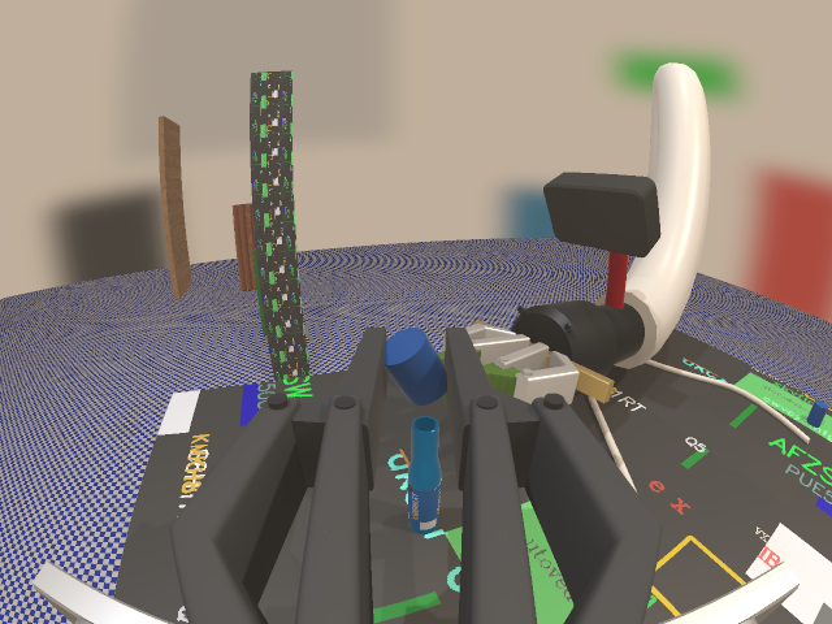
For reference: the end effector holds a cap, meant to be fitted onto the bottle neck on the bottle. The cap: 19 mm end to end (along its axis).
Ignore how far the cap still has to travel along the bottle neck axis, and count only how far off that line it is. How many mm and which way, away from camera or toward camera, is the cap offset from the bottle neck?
11.2 mm toward the camera.
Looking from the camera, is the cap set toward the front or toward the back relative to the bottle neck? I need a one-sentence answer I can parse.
It is set toward the front.
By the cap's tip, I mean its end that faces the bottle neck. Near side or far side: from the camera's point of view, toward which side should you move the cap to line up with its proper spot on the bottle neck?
Far side
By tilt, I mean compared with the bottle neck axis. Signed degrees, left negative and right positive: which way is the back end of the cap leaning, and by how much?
-26°
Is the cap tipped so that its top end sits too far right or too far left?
left
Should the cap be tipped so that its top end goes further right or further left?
right
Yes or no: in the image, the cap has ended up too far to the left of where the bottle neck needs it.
No
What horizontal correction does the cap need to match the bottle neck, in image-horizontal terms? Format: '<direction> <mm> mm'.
left 1.0 mm
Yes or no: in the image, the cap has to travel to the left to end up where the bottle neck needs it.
Yes
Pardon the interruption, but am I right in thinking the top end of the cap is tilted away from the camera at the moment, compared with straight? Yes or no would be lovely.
No
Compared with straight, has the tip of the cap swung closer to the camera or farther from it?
farther
